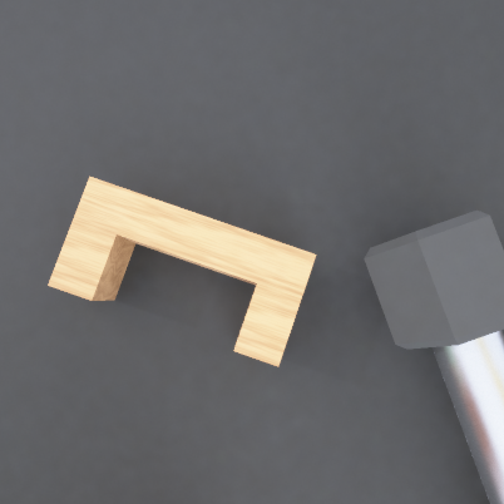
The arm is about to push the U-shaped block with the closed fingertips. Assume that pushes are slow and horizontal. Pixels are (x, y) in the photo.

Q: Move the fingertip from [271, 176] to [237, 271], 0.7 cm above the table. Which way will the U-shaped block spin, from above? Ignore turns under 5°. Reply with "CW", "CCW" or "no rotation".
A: CW
